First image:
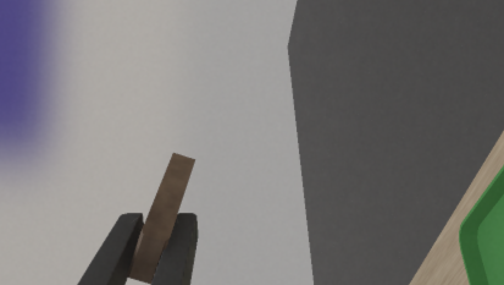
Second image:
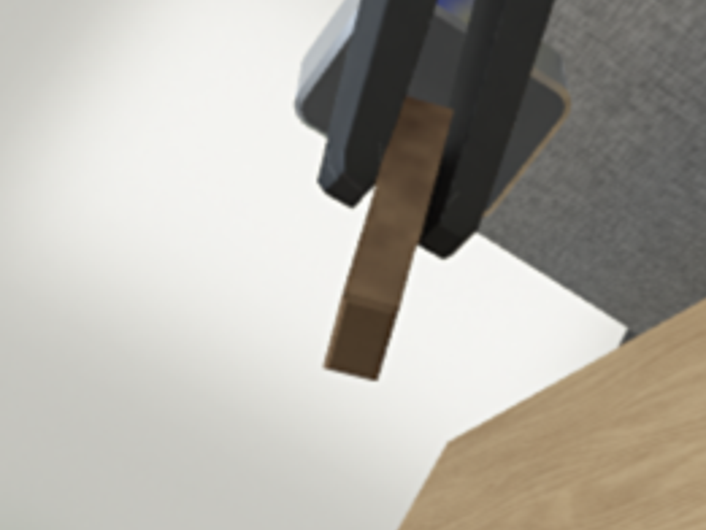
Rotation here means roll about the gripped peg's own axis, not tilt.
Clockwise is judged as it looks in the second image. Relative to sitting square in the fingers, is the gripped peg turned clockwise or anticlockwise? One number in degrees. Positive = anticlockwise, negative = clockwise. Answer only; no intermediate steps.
20
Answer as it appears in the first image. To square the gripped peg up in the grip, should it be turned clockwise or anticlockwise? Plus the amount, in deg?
20° anticlockwise
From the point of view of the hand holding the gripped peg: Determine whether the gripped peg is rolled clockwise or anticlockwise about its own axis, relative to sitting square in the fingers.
clockwise
